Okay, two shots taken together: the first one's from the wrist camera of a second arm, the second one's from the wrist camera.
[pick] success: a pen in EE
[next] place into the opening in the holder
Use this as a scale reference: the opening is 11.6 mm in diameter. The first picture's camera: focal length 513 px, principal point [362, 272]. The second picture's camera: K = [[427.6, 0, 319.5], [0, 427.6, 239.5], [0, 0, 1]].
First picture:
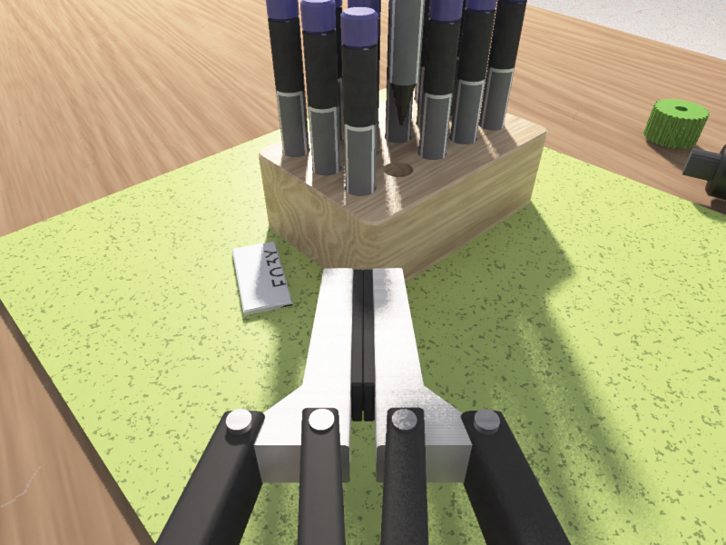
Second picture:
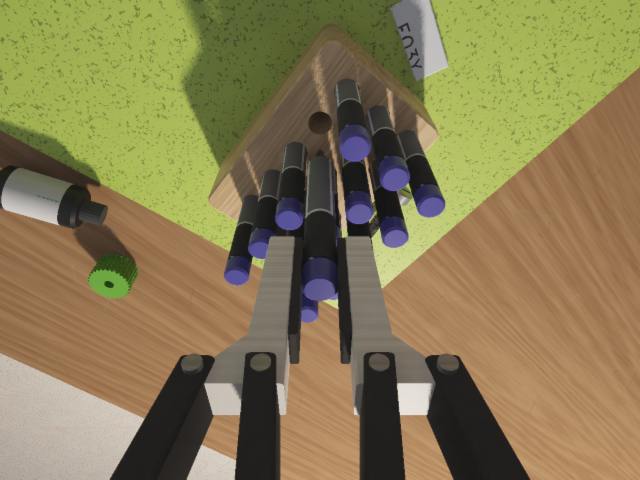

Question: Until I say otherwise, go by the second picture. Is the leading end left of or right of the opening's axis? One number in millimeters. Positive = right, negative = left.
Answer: 0.1

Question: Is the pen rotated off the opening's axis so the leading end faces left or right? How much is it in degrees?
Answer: 0.2° right

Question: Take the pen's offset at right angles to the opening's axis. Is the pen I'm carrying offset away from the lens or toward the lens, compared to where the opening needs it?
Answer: It's offset away from the lens.

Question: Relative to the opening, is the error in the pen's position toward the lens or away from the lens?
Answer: Away from the lens
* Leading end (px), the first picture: [401, 125]
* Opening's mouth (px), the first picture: [398, 169]
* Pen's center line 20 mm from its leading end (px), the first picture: [404, 71]
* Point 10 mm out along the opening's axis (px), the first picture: [399, 145]
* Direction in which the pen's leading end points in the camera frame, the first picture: [0.00, 0.76, 0.65]
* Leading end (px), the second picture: [320, 149]
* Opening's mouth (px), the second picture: [320, 123]
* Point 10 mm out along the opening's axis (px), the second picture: [320, 131]
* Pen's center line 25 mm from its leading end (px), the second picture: [320, 176]
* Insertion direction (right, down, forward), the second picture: [0.00, -0.61, 0.79]
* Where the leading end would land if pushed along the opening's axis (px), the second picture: [320, 136]
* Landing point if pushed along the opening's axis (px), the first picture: [399, 161]

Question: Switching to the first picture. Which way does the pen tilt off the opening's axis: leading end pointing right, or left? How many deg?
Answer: 0.2° left
